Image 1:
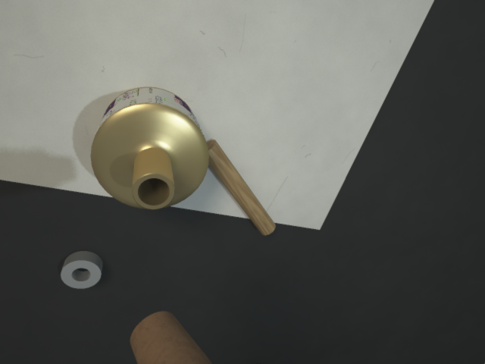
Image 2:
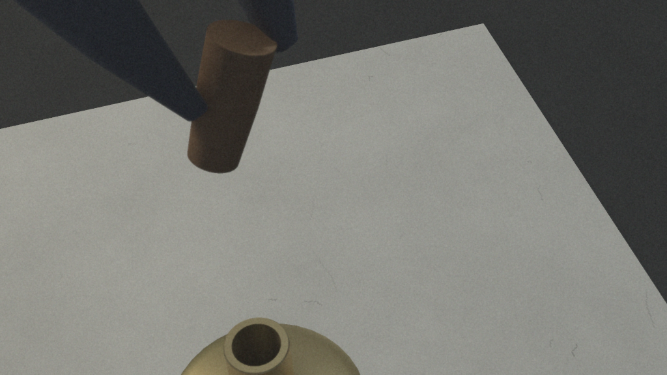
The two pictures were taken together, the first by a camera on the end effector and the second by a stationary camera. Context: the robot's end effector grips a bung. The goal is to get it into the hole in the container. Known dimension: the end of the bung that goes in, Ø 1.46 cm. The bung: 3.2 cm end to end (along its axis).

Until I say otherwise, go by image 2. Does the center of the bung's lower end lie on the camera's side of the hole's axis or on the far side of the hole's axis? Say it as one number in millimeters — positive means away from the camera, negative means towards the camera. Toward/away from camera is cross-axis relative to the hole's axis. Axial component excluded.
1.4
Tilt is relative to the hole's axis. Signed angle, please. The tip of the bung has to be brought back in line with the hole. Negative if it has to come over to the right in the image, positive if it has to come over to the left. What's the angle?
-20°
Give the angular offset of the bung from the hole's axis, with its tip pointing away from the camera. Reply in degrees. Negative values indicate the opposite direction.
-9
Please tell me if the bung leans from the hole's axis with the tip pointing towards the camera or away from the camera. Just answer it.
towards
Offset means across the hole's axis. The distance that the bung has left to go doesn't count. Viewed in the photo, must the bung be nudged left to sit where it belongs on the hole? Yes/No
No
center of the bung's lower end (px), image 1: [153, 331]
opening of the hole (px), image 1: [154, 192]
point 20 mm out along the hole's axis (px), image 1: [154, 214]
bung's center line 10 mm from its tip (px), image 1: [170, 360]
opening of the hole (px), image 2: [256, 344]
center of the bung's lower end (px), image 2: [213, 157]
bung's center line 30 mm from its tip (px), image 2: [239, 45]
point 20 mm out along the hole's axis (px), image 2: [249, 306]
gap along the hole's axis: 79.9 mm
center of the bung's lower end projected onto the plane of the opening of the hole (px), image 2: [248, 342]
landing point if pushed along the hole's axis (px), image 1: [150, 188]
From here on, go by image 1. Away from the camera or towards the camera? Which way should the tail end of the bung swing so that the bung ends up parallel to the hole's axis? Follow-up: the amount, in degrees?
away, 2 degrees
